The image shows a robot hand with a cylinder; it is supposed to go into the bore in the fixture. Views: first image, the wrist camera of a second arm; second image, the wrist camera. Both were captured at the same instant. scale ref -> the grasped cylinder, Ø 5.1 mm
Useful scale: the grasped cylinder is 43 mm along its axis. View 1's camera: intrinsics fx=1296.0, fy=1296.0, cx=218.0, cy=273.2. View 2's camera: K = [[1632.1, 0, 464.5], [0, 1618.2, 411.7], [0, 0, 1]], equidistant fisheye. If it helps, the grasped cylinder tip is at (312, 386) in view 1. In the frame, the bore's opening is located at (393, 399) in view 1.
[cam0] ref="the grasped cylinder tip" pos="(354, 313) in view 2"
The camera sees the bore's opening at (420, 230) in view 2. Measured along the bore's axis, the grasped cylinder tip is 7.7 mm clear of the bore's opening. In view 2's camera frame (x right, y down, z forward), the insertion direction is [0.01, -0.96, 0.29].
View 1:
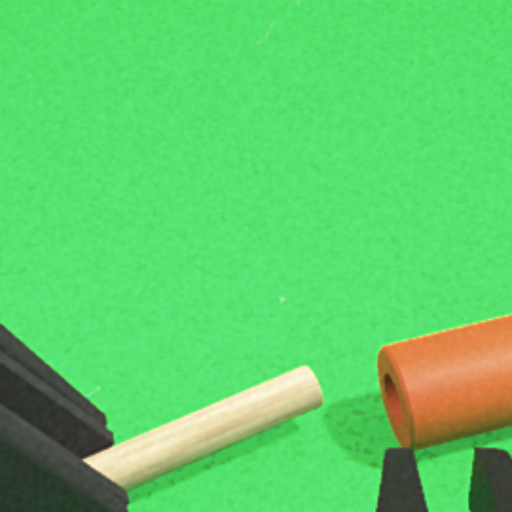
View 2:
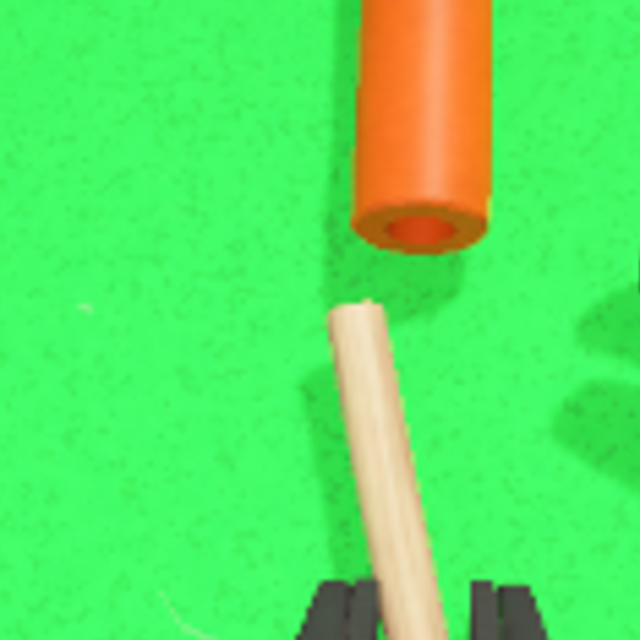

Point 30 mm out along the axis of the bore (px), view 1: (128, 465)
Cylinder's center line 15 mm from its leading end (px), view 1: (193, 437)
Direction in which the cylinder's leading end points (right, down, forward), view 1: [0.90, -0.36, 0.26]
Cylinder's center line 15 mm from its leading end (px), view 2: (386, 481)
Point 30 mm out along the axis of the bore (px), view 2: (413, 571)
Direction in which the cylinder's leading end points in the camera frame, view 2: [-0.19, -0.95, 0.25]
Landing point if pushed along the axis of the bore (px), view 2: (357, 230)
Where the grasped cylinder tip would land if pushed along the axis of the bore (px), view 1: (377, 370)

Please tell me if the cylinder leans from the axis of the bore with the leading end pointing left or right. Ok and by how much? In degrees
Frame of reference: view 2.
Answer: 12° left

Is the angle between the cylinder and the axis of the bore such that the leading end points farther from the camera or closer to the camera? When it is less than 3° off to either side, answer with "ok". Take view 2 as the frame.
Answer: ok

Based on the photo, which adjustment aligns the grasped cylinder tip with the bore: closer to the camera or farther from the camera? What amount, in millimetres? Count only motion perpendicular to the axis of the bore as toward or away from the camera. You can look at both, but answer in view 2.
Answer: 0 mm

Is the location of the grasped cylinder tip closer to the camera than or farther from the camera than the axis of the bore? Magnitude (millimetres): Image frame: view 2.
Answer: 0 mm
